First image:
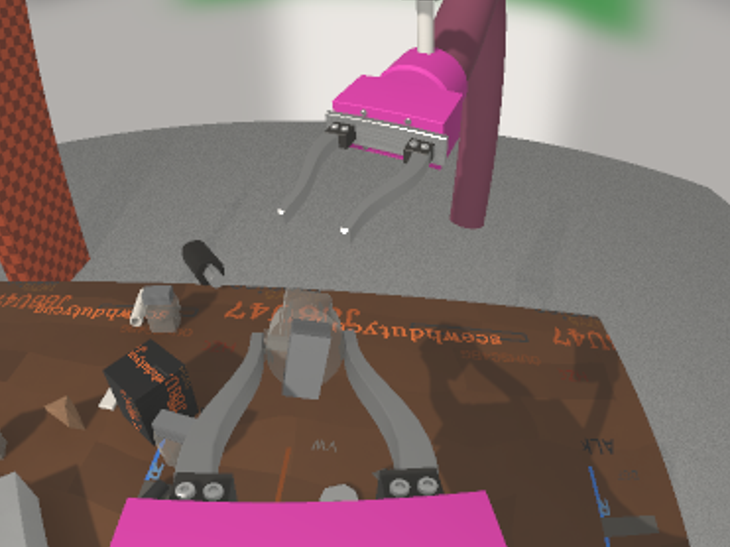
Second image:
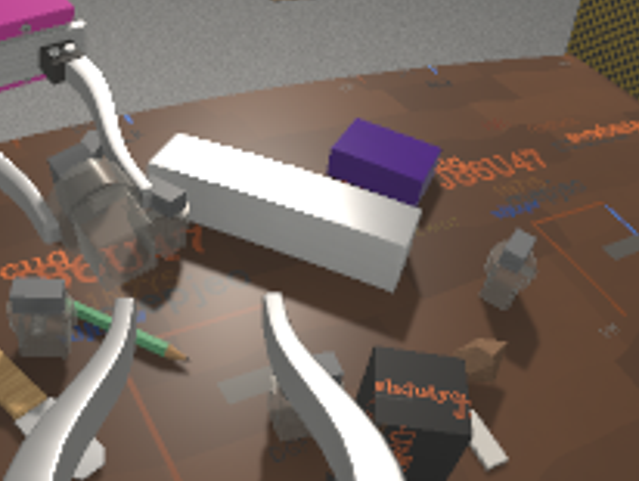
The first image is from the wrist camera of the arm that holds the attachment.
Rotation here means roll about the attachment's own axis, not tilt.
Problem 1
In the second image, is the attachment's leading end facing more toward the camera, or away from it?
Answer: Toward
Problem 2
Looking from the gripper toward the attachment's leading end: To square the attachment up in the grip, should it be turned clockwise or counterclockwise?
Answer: Counterclockwise
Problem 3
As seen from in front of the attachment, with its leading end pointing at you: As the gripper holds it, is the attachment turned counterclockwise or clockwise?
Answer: Counterclockwise
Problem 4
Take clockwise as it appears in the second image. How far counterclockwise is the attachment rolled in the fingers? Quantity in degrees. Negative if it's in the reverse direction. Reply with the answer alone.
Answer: 10.1
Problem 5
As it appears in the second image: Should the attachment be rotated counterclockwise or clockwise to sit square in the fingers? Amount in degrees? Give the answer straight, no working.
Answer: Clockwise, 10.1°
